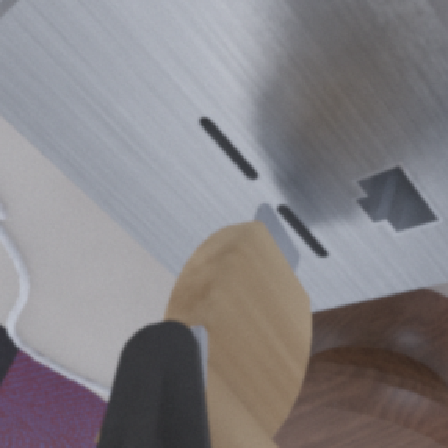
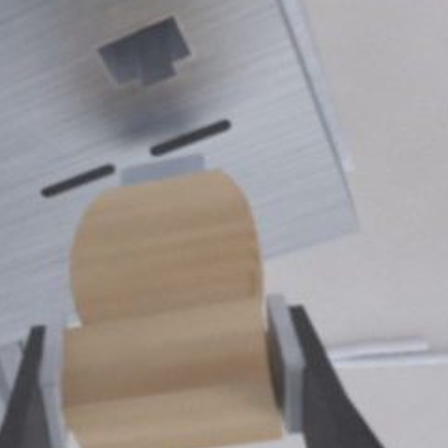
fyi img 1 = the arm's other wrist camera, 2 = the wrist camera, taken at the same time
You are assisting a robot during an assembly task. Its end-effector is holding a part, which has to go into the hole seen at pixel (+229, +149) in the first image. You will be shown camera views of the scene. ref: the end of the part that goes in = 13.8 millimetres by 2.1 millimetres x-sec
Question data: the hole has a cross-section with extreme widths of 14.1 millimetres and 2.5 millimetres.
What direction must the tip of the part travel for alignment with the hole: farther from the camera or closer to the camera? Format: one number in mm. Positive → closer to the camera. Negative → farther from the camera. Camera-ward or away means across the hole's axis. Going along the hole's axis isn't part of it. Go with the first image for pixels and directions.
9
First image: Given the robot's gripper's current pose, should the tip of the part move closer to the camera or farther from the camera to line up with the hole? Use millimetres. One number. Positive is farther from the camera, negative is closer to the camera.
-9
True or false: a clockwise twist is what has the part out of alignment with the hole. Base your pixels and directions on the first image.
True
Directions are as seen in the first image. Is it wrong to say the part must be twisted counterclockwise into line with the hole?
No
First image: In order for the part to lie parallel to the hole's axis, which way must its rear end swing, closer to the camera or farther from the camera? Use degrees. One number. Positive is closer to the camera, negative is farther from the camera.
-1
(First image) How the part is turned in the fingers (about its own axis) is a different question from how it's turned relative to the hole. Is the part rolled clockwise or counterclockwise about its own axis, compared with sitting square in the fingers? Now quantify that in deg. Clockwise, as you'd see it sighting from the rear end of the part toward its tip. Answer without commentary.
9° counterclockwise
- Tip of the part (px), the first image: (280,231)
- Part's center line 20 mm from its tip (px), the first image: (244,326)
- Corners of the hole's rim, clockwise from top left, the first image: (196,121), (207,114), (261,176), (250,181)
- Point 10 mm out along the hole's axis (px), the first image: (209,195)
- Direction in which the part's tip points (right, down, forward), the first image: [0.36, -0.83, 0.43]
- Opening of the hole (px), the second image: (77,181)
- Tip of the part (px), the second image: (162,165)
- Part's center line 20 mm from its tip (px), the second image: (166,255)
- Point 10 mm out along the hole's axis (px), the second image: (76,222)
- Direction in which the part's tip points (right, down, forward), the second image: [0.00, -0.76, 0.65]
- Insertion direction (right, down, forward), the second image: [-0.02, -0.76, 0.65]
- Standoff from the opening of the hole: 4 mm
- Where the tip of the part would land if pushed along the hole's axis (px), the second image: (161,148)
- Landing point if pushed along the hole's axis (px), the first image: (287,212)
